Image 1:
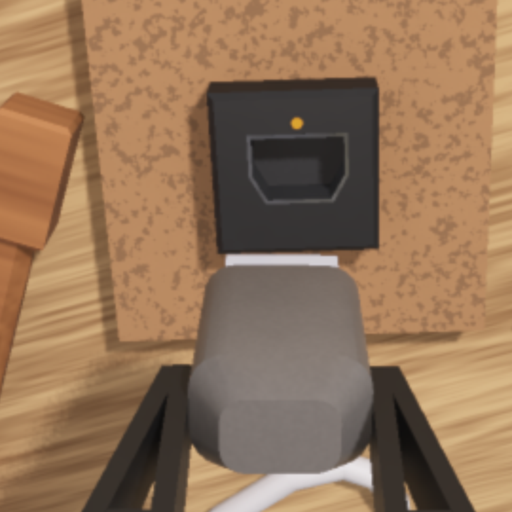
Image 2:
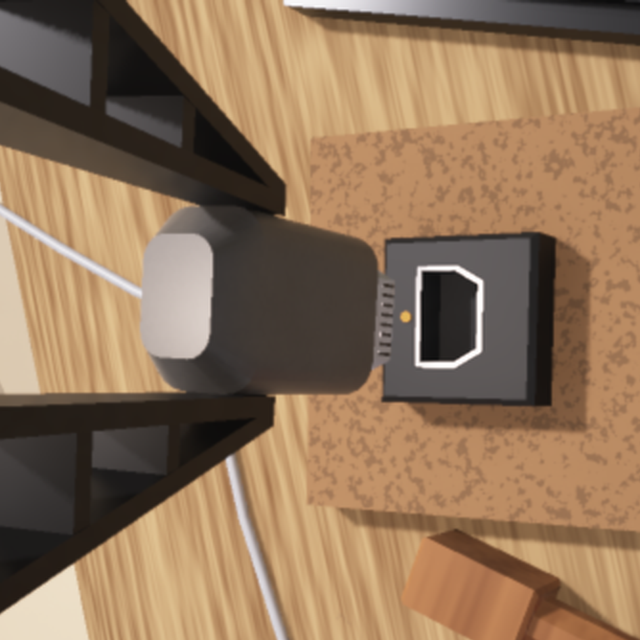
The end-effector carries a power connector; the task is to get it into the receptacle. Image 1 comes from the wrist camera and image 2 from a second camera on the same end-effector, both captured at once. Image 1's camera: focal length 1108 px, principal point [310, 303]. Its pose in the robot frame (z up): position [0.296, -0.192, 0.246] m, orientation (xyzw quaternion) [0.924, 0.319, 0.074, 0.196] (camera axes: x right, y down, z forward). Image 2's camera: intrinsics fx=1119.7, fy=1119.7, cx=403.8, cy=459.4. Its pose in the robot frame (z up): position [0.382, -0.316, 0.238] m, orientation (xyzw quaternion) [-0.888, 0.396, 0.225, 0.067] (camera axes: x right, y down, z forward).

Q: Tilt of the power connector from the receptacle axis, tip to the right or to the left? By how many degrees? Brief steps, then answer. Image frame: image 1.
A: Tip at [281, 288]
30 mm back along its center line: [280, 381]
If it were straight, that would be at [278, 381]
The difference has a component of 2.3 px to the right
At about 7.81 px/mm, that's 2.3 / 7.81 = 0.3 mm
Its rear end leans asin(0.3 / 30) = 1° that way, so its tip points to the left
Final answer: 1° left
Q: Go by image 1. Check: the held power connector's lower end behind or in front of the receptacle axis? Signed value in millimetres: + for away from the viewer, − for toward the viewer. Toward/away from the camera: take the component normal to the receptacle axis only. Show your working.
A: Image 1: tip at [281, 288], receptacle at [298, 169]
Image 2: tip at [360, 319], receptacle at [448, 316]
Let g be the gap along the axis, d the offset away from image 1's camera, and s the offset to the right in image 1
s ≈ -2.5 mm
In image 1 it looks 18.1 mm out along the axis: 0.3 g + 0.95 d + 0.02 s = 18.1
In image 2 it looks 13.1 mm out along the axis: 0.42 g - 0.9 d + 0.07 s = 13.1
Solving: g = 43.3 mm, d = 5.4 mm
Final answer: +5.4
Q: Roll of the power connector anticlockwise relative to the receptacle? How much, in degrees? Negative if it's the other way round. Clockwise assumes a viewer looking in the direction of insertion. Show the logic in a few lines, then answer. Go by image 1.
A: Across its tip, its midline runs from [227, 288] to [335, 289]
Matched to the receptacle, that would run from [227, 290] to [335, 286]
So it's rolled about 3° clockwise
Final answer: -3
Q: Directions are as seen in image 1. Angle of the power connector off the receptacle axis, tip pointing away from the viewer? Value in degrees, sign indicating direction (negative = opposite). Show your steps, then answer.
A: If it were straight, the power connector would be seen about 23° from end-on
It's seen about 23° from end-on
Its rear end leans 23 - 23 = 0°
Final answer: 0
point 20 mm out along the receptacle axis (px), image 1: [298, 204]
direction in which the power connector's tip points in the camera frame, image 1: [-0.02, -0.41, 0.91]
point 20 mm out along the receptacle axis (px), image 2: [399, 310]
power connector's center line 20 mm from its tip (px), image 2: [287, 310]
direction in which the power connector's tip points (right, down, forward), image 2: [0.45, -0.05, 0.89]
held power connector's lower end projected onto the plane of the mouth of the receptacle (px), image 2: [474, 331]
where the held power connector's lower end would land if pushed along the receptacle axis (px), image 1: [284, 197]
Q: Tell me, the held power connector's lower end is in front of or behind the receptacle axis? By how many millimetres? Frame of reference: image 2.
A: 5.7 mm in front
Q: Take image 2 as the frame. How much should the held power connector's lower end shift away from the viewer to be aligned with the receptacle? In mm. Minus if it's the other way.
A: +5.7
